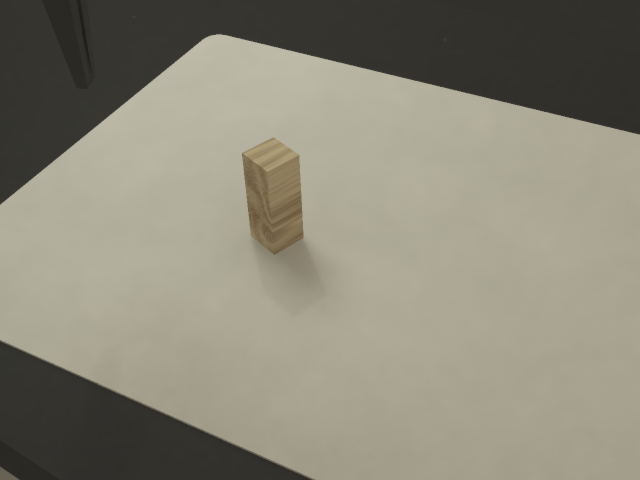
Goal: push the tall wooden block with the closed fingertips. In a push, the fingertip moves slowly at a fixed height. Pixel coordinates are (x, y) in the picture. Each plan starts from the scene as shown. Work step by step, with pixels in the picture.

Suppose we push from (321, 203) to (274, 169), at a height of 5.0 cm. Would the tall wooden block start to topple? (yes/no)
Center of mass: (273, 197)
The push is 5.0 cm up, and the edge of the base is 1.1 cm past the center of mass.
Tipping takes table friction over about 0.2, and most tables have more.
Answer: yes

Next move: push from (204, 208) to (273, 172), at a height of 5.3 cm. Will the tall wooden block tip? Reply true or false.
Center of mass: (273, 197)
The push is 5.3 cm up, and the edge of the base is 1.2 cm past the center of mass.
Tipping takes table friction over about 0.2, and most tables have more.
Answer: true
